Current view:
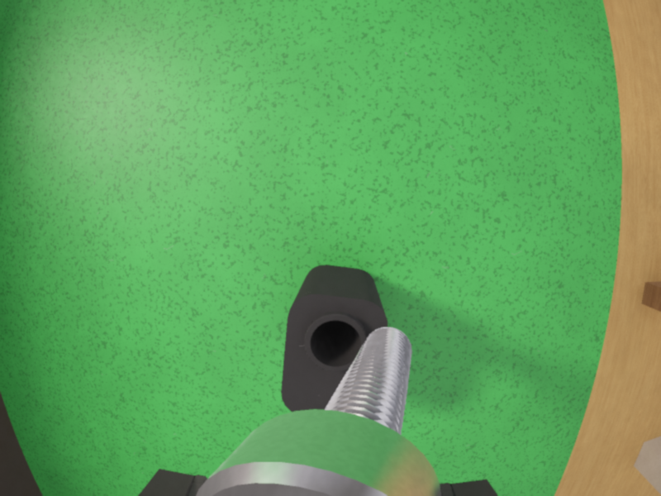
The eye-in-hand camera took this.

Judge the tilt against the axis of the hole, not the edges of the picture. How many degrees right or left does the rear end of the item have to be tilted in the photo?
11° right.
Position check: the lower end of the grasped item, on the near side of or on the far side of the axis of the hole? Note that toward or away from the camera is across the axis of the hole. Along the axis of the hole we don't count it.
Far side
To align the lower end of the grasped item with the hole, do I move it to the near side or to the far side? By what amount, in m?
0.0028 m to the near side
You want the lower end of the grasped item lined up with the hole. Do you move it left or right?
Left
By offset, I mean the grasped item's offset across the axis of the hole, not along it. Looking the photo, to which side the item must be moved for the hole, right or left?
Left
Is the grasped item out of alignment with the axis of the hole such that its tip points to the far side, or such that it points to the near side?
Far side
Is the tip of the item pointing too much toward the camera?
No
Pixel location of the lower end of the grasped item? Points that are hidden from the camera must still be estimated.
(387, 349)
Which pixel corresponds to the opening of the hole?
(335, 344)
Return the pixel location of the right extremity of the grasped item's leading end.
(410, 347)
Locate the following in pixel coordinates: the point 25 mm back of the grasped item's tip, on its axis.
(380, 371)
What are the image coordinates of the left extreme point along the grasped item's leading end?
(365, 350)
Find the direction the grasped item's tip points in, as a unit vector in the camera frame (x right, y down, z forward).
[0.24, -0.04, 0.97]
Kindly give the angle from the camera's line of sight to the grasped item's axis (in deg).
19
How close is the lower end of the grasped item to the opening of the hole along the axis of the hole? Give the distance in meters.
0.0044 m
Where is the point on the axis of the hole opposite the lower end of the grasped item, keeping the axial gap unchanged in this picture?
(335, 348)
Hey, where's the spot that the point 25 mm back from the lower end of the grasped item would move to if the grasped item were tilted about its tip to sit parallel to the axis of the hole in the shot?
(395, 378)
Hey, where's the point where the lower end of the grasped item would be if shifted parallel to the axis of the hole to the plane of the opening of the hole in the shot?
(386, 345)
